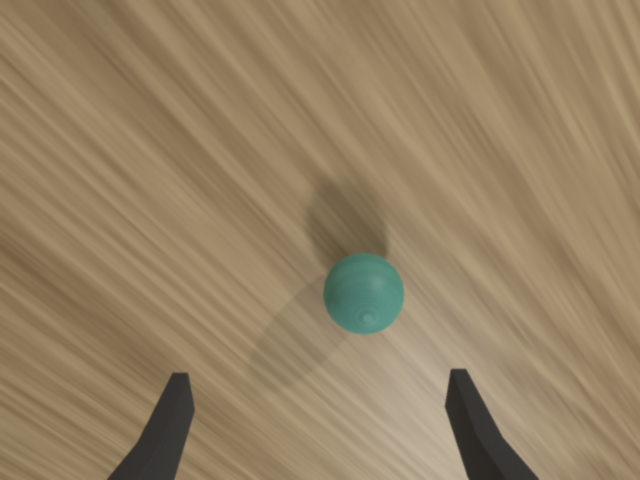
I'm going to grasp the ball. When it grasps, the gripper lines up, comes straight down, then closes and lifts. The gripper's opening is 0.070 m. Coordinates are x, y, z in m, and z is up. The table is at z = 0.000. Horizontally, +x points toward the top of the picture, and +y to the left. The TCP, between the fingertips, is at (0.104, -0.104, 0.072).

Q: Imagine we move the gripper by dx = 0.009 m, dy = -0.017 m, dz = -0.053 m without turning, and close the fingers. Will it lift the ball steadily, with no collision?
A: No.

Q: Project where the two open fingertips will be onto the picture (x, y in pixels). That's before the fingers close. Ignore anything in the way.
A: (270, 263) and (460, 261)

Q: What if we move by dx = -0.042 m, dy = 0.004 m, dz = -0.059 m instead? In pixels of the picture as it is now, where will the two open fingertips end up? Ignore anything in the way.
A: (228, 360) and (391, 358)

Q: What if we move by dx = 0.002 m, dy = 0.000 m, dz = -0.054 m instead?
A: (225, 278) and (411, 276)
